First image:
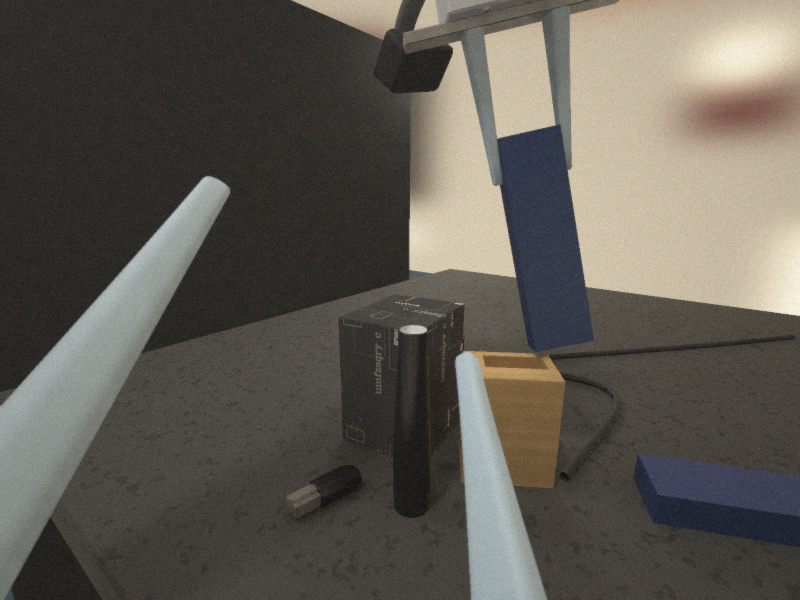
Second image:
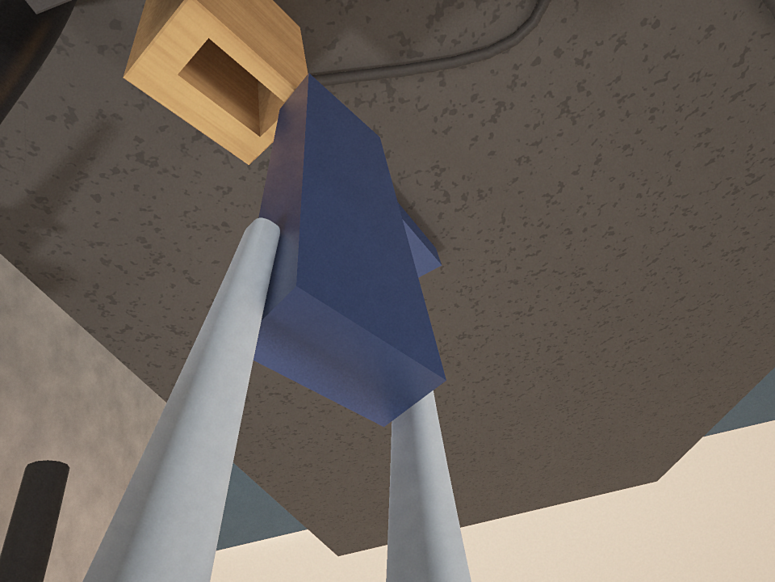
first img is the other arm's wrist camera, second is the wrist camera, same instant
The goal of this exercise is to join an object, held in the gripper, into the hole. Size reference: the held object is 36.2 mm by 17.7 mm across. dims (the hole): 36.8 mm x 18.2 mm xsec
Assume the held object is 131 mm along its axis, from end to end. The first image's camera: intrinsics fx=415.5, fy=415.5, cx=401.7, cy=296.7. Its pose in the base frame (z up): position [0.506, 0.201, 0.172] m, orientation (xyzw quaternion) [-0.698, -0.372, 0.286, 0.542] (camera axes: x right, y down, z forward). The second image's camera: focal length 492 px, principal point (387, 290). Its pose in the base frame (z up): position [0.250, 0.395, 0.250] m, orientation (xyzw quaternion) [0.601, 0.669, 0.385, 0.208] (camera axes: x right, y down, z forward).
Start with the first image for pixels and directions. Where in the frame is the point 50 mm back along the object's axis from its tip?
(547, 266)

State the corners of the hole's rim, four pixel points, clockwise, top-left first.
(482, 355), (541, 357), (548, 369), (485, 366)

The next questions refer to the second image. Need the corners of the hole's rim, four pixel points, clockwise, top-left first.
(208, 37), (290, 107), (260, 137), (177, 74)

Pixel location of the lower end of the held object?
(331, 123)

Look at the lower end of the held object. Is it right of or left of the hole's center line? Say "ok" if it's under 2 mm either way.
right

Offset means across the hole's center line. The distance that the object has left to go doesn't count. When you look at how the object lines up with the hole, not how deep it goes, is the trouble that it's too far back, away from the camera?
Yes

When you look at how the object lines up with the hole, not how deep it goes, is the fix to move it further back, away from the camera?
No

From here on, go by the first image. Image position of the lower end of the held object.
(559, 342)

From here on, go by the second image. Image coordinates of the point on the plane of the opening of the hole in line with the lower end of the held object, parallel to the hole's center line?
(329, 113)

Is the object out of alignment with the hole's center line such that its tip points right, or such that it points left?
right

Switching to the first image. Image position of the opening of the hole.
(514, 362)

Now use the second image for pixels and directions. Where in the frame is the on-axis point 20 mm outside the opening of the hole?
(236, 121)

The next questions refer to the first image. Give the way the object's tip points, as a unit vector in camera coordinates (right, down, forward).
[0.21, 0.97, 0.13]

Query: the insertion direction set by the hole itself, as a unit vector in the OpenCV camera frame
[0.00, 0.97, 0.25]

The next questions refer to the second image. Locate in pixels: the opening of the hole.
(236, 91)

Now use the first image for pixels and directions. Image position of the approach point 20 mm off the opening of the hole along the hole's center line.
(516, 331)

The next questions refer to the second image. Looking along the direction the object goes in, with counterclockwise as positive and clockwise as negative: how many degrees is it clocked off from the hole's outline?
5°

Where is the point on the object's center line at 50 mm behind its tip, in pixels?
(334, 177)

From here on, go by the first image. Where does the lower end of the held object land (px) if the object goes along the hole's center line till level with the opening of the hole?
(558, 353)

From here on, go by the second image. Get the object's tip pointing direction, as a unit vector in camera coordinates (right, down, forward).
[-0.11, -0.61, 0.79]

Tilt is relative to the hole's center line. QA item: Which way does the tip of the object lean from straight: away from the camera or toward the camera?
The tip leans 13° away from the camera.

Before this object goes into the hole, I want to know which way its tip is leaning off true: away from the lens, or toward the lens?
Away from the lens
